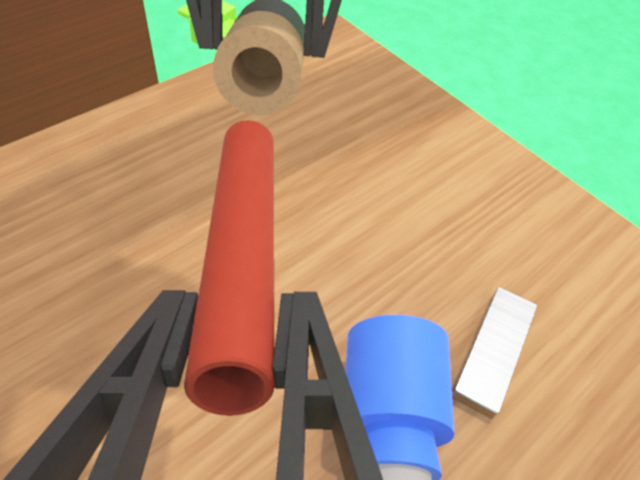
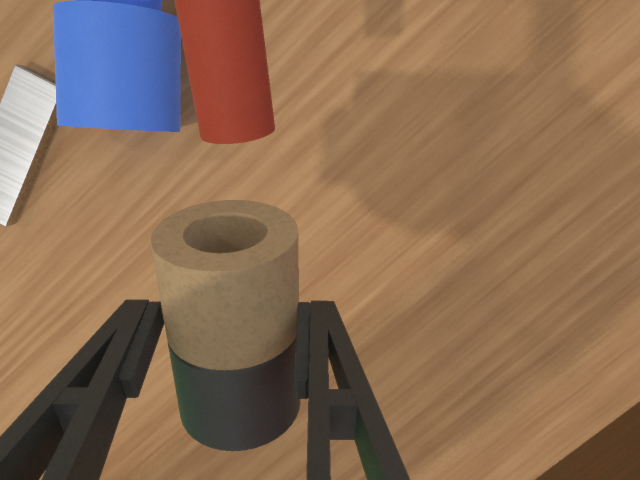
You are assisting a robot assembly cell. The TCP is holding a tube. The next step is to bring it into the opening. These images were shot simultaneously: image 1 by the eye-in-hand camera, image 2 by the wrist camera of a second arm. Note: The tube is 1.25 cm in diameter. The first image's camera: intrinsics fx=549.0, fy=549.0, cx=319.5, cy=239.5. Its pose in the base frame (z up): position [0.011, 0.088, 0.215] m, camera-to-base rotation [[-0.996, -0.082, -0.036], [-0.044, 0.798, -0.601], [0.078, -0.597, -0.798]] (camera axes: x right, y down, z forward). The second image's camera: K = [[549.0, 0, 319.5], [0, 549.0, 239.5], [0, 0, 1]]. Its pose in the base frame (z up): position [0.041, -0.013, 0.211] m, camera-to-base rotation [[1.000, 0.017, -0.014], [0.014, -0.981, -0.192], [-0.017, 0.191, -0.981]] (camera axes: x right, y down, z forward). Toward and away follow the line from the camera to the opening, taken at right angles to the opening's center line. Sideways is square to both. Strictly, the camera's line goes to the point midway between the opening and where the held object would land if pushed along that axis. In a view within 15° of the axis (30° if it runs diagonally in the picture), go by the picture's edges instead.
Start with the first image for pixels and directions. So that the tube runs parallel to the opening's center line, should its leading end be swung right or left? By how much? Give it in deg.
right, 5.3°
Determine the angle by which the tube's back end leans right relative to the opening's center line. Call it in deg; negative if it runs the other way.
5.3
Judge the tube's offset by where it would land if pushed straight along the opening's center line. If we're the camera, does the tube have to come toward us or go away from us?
toward us
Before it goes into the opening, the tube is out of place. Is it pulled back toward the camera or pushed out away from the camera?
Pushed out
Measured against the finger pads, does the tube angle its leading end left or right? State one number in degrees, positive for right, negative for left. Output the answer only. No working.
-4.9
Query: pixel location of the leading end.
[248, 143]
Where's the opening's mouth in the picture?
[257, 73]
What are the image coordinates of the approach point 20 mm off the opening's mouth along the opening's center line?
[247, 101]
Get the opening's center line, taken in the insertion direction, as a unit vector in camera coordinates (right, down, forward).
[0.02, -0.56, 0.83]
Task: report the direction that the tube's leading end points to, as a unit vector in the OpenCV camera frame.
[-0.07, -0.59, 0.80]
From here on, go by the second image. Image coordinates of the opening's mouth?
[225, 231]
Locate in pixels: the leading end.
[237, 131]
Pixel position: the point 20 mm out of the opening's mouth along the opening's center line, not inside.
[214, 102]
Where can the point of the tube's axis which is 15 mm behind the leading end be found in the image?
[223, 36]
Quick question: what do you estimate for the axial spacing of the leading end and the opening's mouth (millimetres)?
11.0 mm
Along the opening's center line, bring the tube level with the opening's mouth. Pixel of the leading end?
[242, 192]
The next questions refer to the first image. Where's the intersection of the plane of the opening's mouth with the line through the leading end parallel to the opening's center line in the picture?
[254, 126]
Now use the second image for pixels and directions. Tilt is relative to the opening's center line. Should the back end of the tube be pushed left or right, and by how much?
Right, 4.6°
